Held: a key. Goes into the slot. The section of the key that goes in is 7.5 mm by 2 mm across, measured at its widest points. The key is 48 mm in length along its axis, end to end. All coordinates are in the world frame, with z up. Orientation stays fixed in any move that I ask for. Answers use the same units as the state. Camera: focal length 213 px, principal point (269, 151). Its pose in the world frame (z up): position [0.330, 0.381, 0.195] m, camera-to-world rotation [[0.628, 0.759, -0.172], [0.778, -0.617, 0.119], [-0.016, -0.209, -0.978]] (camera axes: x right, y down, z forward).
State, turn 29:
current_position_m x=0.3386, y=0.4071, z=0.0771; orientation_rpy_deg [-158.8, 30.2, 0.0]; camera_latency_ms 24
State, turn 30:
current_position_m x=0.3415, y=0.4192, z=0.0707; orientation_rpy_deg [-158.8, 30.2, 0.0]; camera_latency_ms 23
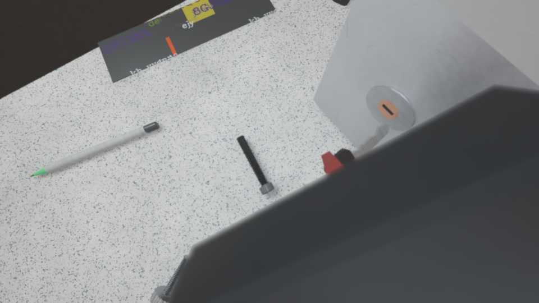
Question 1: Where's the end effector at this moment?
x=0.3415, y=0.4192, z=0.0707
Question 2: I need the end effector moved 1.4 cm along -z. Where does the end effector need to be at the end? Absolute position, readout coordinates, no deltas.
x=0.3415, y=0.4192, z=0.0567
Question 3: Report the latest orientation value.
[-158.8, 30.2, 0.0]
